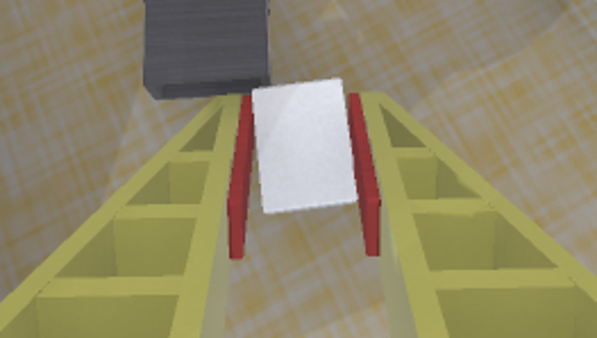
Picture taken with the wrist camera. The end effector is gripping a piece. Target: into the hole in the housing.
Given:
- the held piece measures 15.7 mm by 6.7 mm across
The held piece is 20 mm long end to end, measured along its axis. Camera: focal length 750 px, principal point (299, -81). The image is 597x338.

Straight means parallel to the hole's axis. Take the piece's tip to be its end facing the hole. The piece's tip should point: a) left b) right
b

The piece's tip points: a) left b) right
a

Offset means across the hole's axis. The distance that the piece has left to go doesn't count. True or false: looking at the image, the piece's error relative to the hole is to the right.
True
